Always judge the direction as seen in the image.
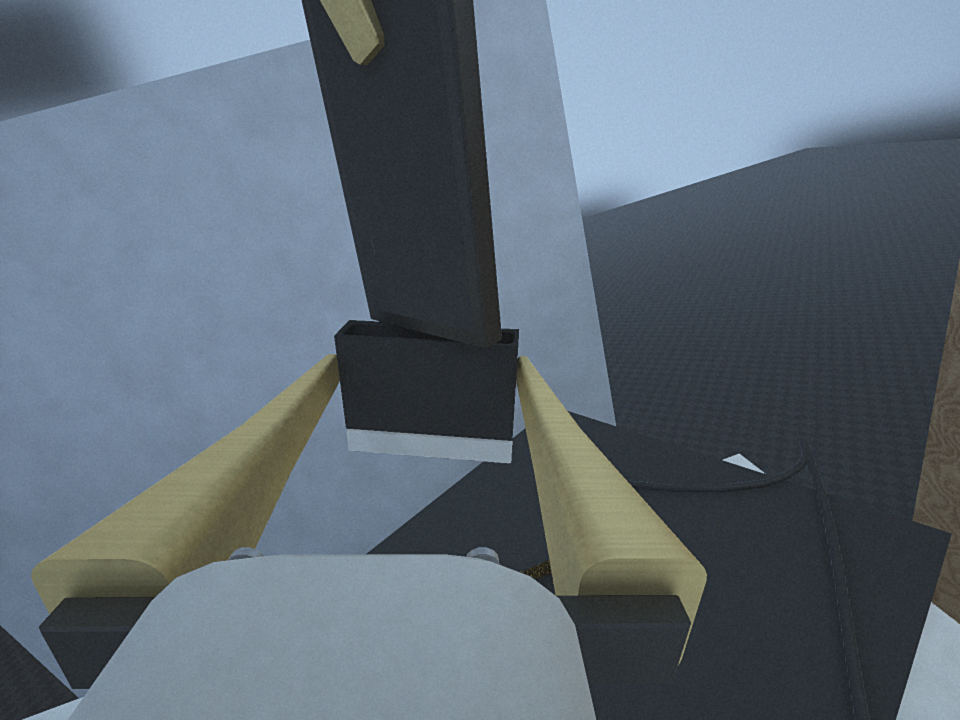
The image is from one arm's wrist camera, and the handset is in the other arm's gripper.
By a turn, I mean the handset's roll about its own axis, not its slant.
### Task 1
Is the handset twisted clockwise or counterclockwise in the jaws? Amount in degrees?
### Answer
0°
